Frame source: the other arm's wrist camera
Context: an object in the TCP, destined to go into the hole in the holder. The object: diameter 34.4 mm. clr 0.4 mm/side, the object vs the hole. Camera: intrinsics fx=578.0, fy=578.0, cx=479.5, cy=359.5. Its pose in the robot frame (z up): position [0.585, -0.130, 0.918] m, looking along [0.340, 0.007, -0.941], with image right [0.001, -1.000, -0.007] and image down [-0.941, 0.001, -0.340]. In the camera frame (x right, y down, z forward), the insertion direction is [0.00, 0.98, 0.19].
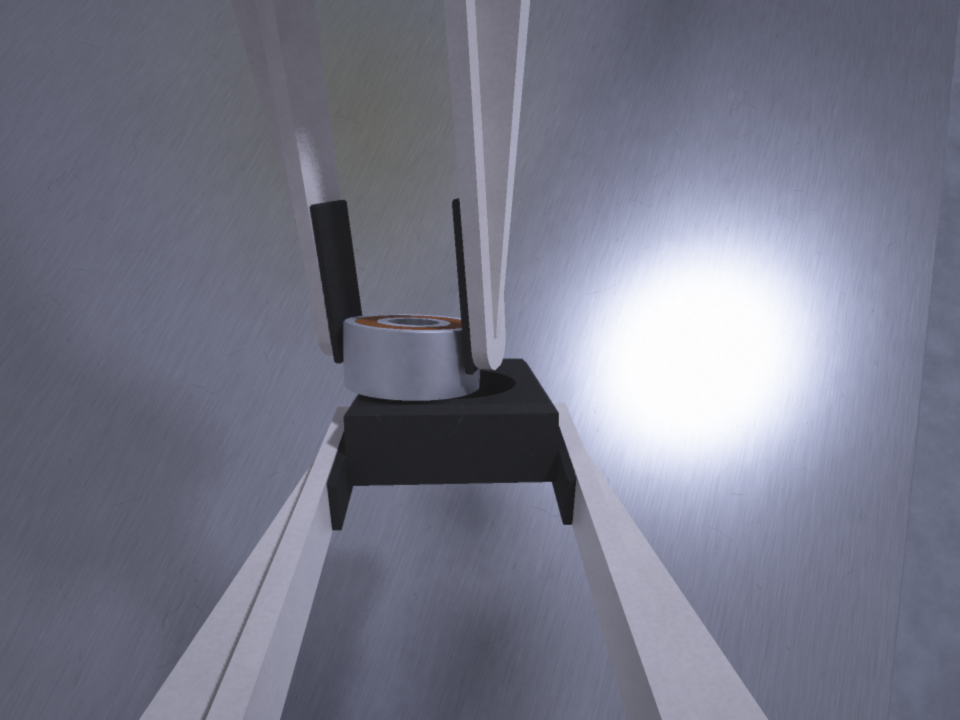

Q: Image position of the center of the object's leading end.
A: (412, 383)
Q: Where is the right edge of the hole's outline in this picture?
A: (515, 381)
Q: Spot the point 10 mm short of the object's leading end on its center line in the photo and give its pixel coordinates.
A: (413, 344)
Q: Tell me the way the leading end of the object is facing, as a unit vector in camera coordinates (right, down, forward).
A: [-0.04, 0.98, 0.18]
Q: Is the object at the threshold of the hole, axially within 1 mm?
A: Yes
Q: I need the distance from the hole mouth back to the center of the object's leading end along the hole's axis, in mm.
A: 0.9 mm
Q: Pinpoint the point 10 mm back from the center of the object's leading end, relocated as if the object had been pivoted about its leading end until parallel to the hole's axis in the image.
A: (411, 344)
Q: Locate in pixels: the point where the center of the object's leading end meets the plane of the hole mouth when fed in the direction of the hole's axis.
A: (412, 387)
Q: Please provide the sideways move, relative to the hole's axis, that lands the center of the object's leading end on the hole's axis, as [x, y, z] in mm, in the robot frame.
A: [2.6, -9.3, -4.4]
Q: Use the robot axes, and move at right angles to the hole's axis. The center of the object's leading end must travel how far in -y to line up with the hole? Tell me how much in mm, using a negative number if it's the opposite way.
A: 9.3
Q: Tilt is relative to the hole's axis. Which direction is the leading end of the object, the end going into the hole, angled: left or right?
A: left
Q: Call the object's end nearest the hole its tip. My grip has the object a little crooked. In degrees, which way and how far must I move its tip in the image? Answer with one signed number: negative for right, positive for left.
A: -3°
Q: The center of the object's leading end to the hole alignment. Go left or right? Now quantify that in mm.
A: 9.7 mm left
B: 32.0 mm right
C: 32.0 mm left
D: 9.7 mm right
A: D
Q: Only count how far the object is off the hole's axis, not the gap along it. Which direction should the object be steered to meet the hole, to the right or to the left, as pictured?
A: It should be steered to the right.
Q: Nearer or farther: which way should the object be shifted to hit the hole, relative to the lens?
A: Farther
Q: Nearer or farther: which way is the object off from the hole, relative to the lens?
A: Nearer
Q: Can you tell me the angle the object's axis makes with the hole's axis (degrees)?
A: 3°
